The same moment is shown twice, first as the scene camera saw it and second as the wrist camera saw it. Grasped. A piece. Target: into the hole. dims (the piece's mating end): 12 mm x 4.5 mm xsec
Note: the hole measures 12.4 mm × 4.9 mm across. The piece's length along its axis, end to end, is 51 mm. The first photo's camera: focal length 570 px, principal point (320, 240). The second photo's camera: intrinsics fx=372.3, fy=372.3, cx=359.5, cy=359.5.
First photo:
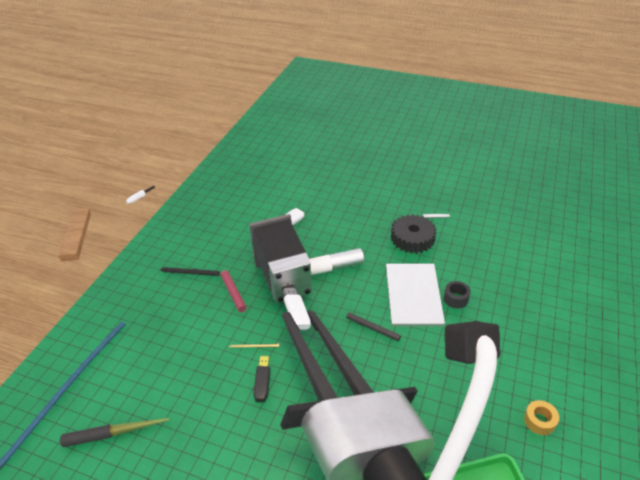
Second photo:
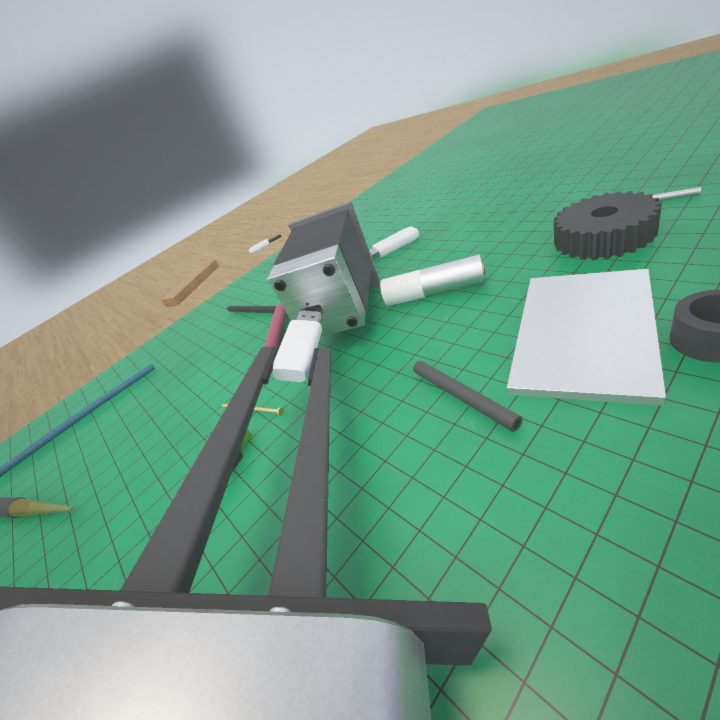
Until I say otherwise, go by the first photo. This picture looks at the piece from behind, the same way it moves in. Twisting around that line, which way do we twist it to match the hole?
Counterclockwise.

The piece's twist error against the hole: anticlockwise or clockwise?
The twist error is clockwise.

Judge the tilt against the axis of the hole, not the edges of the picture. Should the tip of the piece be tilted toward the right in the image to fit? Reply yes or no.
no
